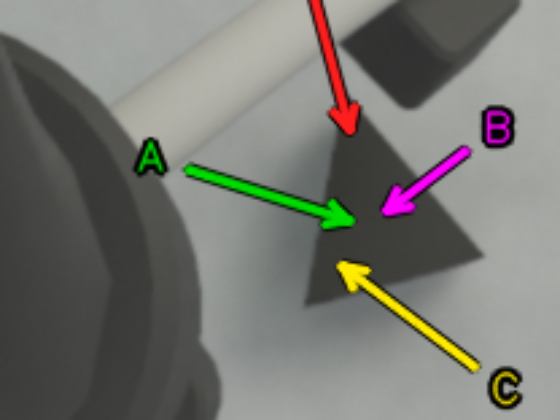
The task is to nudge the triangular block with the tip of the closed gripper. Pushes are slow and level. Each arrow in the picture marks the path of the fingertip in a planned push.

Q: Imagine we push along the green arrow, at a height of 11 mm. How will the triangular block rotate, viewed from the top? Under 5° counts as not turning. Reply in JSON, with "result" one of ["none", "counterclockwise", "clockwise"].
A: {"result": "none"}
